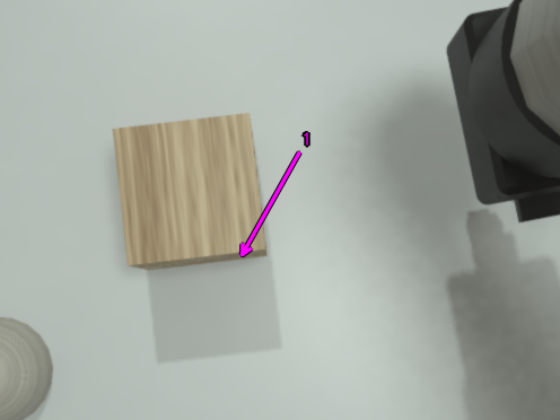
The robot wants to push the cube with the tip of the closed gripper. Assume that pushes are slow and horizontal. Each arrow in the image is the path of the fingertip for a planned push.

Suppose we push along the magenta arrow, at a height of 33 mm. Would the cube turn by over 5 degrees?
Yes
